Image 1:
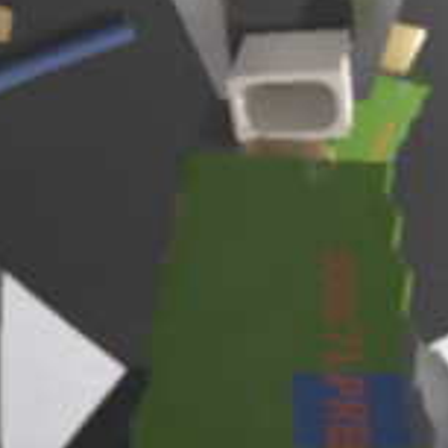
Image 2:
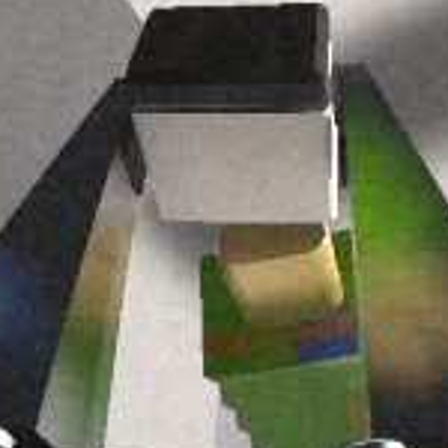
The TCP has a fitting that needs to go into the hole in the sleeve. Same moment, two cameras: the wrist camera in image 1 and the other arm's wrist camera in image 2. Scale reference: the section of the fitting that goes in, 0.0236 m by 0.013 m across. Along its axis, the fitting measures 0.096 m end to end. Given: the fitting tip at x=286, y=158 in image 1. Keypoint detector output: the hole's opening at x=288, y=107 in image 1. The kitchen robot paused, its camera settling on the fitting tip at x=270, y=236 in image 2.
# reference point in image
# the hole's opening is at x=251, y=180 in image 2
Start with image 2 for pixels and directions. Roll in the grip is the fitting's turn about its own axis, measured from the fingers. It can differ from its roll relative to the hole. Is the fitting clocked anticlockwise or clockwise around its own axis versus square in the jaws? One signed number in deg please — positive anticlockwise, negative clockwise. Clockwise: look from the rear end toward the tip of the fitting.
-9
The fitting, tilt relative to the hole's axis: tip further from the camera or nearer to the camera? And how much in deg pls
further, 1°
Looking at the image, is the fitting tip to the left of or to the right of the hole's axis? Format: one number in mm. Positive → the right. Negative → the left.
1.9
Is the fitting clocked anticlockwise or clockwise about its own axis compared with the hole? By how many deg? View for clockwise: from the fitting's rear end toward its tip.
clockwise, 9°
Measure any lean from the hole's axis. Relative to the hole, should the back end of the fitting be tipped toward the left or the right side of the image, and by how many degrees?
Toward the left side, 6 degrees
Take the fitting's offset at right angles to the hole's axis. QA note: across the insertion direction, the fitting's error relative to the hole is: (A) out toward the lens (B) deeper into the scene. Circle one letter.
B
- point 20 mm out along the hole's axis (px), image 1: x=279, y=150
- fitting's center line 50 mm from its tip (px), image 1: x=282, y=310
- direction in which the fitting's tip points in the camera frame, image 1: [-0.04, -0.65, 0.76]
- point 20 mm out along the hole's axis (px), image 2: x=263, y=245
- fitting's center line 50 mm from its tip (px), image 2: x=309, y=349
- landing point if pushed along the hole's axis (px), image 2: x=260, y=170
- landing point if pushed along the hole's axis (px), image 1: x=294, y=115
